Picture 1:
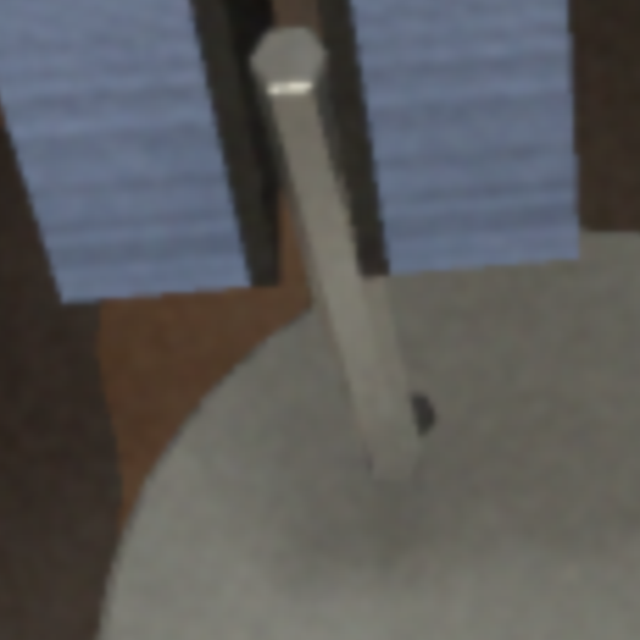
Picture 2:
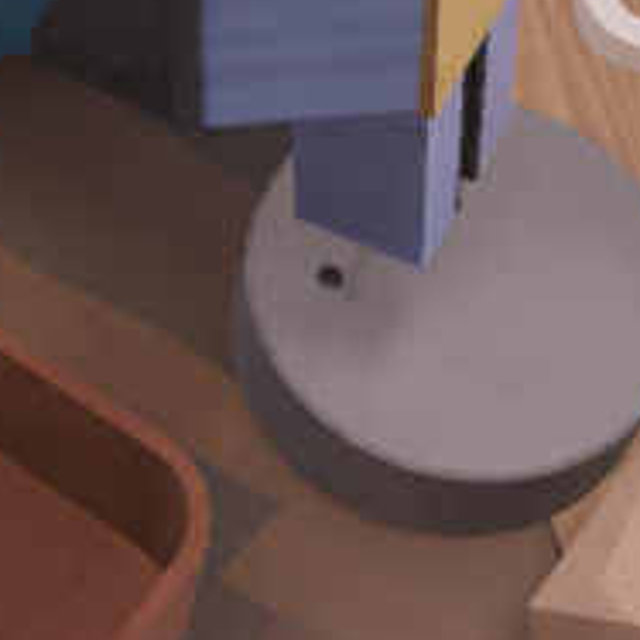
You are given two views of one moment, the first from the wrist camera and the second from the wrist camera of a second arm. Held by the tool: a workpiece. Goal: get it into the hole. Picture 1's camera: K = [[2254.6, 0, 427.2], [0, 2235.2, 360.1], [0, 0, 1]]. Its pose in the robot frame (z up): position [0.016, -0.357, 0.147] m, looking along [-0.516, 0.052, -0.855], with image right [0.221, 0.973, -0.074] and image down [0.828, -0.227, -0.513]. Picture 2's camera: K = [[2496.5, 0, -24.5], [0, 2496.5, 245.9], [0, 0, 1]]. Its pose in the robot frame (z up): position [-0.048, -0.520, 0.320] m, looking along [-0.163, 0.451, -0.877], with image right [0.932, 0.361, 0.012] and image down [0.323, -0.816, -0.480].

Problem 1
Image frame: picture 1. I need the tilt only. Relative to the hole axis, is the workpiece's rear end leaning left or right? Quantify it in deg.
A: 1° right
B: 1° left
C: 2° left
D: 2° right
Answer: C

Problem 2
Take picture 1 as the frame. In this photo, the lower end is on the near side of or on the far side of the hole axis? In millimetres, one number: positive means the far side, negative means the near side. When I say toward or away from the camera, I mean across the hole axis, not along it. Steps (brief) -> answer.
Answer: Picture 1: lower end at (391, 456), hole at (406, 417)
Picture 2: lower end at (353, 289), hole at (329, 277)
Let g be the gap along the axis, d the offset away from picture 1's camera, and s the offset to the right in picture 1
s ≈ -1.4 mm
In picture 1 it looks -2.3 mm out along the axis: 0.5 g + 0.87 d + 0.01 s = -2.3
In picture 2 it looks 3.5 mm across the axis (right is positive): -0.99 d + 0.12 s = 3.5
Solving: g = 1.9 mm, d = -3.7 mm
Final answer: -3.7

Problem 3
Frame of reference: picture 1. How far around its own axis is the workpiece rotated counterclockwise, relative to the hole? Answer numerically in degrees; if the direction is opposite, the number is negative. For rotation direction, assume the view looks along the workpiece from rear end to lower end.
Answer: 11

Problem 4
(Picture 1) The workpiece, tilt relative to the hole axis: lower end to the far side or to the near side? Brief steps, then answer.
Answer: If it were straight, the workpiece would be seen about 29° from end-on
It's seen about 24° from end-on
Its rear end leans 29 - 24 = 5° to the near side, so its lower end points to the far side
Final answer: far side
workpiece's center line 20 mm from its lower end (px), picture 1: (355, 315)
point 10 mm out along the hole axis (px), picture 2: (340, 242)
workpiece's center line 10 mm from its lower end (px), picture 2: (369, 258)
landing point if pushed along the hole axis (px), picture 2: (351, 295)
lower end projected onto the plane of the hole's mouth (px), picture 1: (393, 468)

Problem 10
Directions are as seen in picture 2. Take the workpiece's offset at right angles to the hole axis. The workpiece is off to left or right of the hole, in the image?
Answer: Right

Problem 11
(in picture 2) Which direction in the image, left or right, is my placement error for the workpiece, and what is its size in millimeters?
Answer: Right, 3.5 mm
